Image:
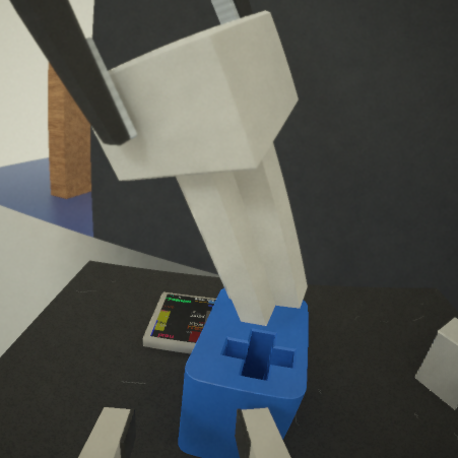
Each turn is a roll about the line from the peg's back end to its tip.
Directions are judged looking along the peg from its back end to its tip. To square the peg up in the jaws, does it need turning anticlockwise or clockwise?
clockwise
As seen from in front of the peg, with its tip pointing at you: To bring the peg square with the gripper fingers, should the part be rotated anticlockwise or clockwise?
anticlockwise
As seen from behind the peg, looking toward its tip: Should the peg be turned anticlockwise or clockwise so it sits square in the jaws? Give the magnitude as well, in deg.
18 degrees clockwise
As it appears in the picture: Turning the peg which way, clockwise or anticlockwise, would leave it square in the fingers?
clockwise
